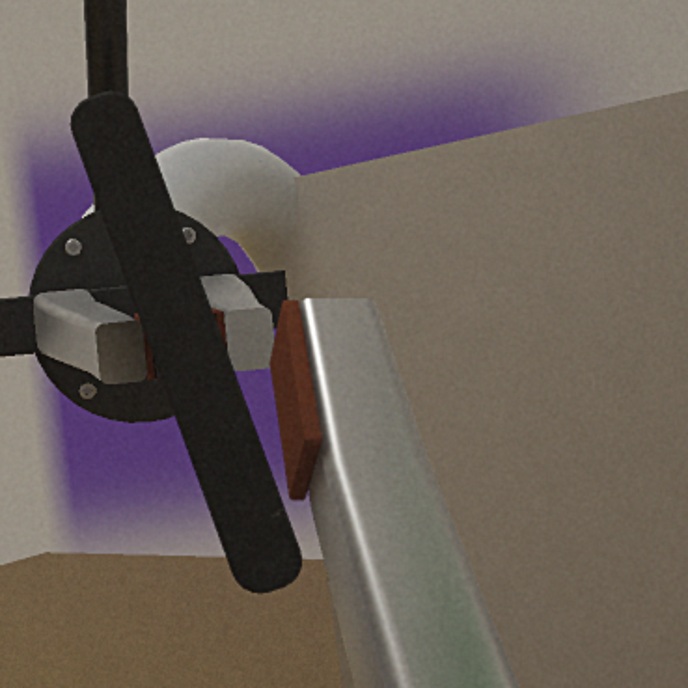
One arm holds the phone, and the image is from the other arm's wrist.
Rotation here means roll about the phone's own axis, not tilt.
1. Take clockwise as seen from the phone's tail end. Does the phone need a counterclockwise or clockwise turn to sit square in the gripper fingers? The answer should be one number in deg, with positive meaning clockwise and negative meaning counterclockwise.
-14

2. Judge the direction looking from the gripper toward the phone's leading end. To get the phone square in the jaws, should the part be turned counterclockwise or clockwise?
Counterclockwise

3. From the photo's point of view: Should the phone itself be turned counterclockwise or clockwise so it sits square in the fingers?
Clockwise
